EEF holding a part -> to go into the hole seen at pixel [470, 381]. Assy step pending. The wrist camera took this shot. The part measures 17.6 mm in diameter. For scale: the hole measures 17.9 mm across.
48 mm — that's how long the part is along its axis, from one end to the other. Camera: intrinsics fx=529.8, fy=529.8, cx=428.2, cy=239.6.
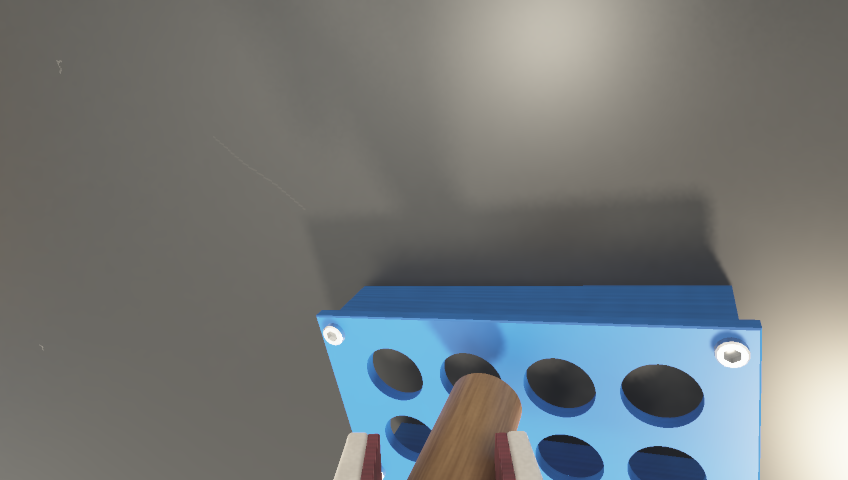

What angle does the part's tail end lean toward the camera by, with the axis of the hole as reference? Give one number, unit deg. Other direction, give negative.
1

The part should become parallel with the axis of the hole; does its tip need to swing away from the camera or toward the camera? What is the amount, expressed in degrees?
1° toward

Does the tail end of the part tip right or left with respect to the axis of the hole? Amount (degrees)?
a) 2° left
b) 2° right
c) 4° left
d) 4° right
b

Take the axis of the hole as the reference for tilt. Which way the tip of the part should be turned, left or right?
It should be turned to the right.

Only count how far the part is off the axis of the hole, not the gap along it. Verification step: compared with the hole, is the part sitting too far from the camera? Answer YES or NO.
NO

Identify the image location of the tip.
(486, 403)

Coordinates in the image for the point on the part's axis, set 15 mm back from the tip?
(468, 447)

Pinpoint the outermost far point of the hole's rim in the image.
(460, 403)

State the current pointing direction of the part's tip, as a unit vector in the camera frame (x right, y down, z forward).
[0.35, -0.39, 0.85]

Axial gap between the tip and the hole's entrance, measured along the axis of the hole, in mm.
11.4 mm

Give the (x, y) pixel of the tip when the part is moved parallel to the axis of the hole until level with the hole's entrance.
(498, 374)

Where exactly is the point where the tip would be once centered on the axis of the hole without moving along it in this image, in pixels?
(456, 409)

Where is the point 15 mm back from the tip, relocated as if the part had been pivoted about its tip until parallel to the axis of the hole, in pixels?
(466, 447)
